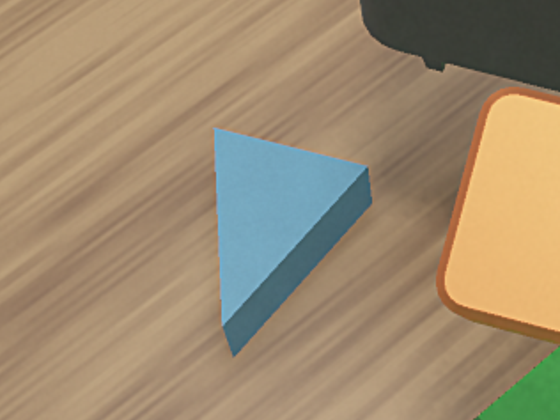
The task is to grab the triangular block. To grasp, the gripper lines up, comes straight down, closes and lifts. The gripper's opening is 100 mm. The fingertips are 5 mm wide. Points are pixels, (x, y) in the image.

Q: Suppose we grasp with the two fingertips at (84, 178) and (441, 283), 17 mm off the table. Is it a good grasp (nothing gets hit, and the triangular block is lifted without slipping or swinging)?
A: Yes.
